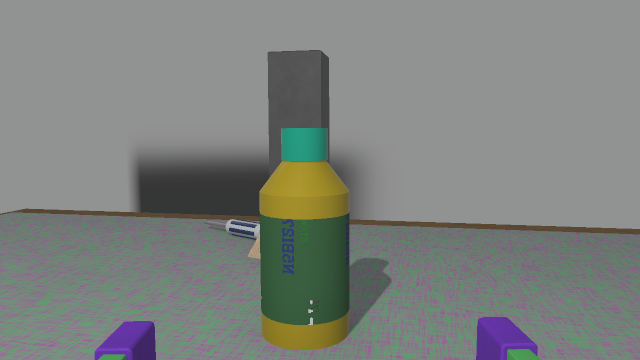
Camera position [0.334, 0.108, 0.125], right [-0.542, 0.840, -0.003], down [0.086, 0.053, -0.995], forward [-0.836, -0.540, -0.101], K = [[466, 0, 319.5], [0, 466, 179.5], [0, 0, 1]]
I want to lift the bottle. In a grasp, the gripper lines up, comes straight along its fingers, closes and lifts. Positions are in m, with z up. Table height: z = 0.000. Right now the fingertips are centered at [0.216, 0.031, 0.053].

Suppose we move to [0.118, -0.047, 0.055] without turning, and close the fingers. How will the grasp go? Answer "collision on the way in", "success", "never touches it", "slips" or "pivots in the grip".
slips

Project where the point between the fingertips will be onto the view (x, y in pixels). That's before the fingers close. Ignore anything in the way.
[297, 253]

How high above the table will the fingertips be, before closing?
0.055 m

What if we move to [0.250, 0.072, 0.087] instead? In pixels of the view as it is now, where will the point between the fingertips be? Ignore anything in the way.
[394, 320]

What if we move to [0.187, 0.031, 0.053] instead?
[360, 326]
